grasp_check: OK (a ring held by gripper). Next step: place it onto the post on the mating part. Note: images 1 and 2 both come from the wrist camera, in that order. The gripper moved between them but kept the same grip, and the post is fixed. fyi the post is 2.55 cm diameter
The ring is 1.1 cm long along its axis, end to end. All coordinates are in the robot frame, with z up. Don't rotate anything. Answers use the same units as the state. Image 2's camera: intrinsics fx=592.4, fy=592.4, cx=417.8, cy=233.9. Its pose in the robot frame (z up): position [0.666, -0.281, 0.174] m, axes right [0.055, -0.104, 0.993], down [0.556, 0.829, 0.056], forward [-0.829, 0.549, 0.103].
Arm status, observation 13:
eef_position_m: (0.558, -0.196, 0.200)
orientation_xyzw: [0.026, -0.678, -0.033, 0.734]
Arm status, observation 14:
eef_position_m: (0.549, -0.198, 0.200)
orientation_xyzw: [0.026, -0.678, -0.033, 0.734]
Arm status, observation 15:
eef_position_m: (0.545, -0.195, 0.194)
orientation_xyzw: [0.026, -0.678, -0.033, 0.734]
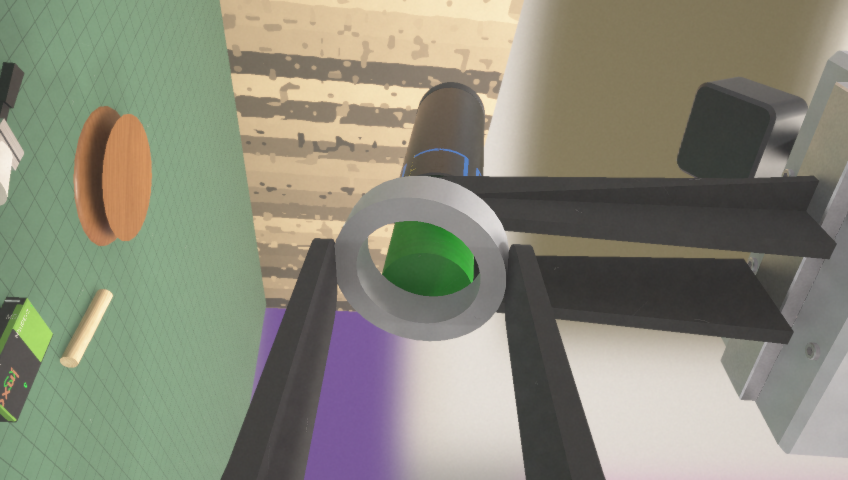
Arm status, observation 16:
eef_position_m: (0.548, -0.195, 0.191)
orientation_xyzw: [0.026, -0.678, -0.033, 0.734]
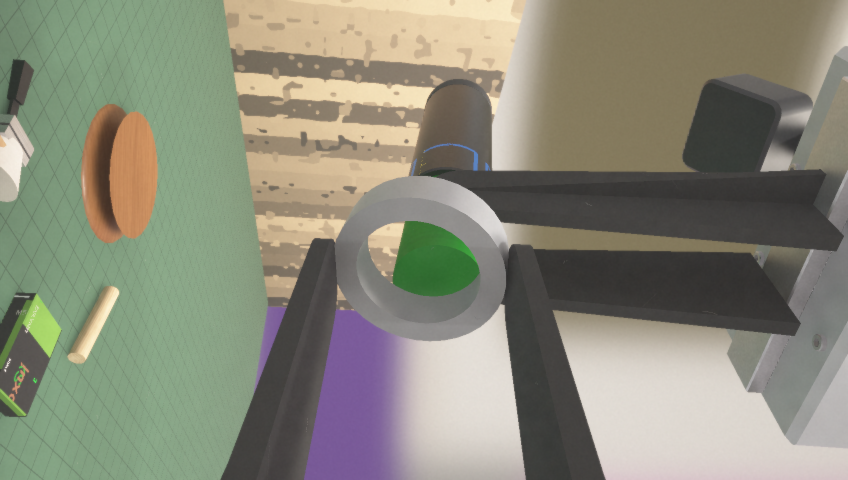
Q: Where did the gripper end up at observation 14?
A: (0.549, -0.198, 0.200)

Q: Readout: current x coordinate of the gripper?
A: 0.548 m

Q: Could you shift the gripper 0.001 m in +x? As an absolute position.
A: (0.549, -0.195, 0.191)
